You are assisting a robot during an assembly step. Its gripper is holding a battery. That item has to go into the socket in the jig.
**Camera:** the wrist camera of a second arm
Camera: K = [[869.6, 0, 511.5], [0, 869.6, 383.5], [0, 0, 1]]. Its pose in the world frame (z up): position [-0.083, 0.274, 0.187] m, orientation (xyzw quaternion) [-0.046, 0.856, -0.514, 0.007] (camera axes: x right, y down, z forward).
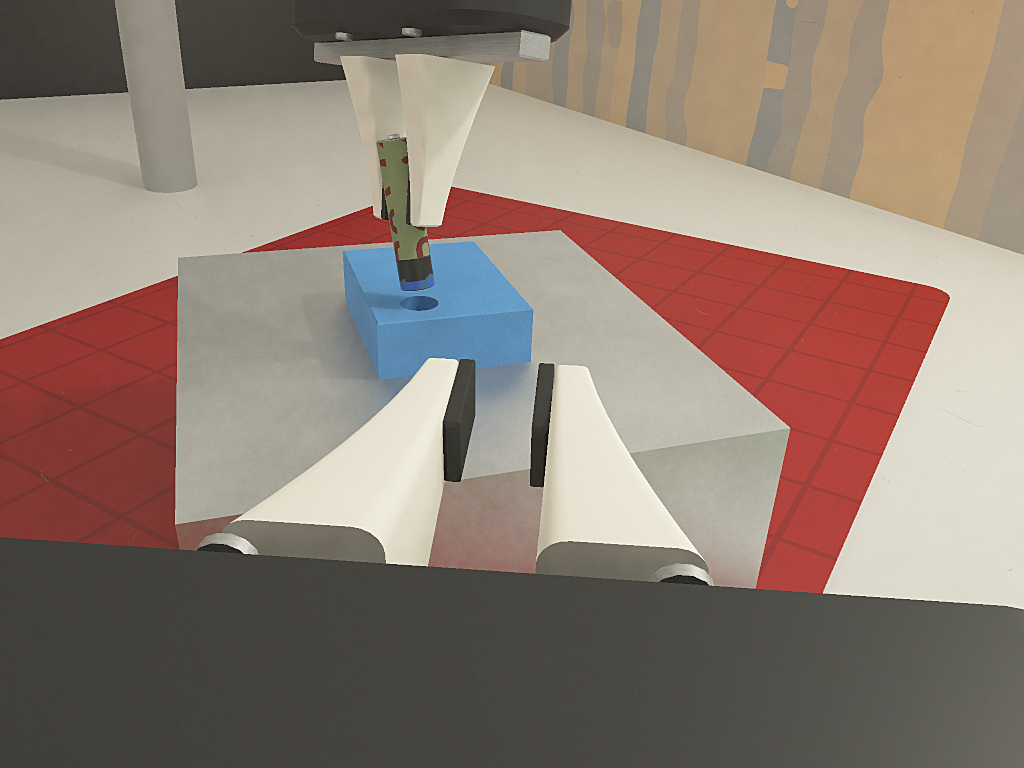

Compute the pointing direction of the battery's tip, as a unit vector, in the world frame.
[-0.17, 0.14, -0.98]

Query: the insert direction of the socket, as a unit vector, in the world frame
[0.00, 0.00, -1.00]

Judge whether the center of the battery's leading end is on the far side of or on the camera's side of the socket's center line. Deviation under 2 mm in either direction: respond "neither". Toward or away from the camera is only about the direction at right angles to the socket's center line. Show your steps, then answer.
Tip at (417, 287), socket at (419, 303)
Gap along the axis ≈ 5.4 mm
Pushed straight in, it lands at (418, 303)
Its miss has a component of 0.8 px towards the camera
Scale that way ≈ 1.27 px/mm
Offset = 0.8 / 1.27 = 0.6 mm
Answer: neither

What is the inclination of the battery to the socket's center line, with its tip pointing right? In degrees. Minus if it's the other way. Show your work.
Tip at (417, 287)
30 mm back along its center line: (401, 187)
If it were straight, that would be at (416, 190)
The difference has a component of 14.5 px left
At about 3.46 px/mm, that's 14.5 / 3.46 = 4.2 mm
Its back end leans asin(4.2 / 30) = 8° that way, so its tip points right
Answer: 8

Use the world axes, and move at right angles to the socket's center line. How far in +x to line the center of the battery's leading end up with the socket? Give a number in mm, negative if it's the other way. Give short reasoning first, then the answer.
Move right ≈ 0.3 mm, along [-0.98, -0.19, 0.00]
Move away from the camera ≈ 0.6 mm, along [0.19, -0.98, 0.00]
x: 0.3 × -0.98 + 0.6 × 0.19 = -0.2 mm
Answer: -0.2

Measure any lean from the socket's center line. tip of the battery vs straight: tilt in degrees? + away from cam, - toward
-10°

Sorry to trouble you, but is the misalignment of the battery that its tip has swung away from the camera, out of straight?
No
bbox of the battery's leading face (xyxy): [401, 283, 434, 291]
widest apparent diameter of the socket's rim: 38 px
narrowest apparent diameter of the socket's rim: 15 px
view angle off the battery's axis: 78 degrees
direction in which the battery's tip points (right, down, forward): [0.12, 0.94, 0.33]
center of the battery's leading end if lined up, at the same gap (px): (419, 286)
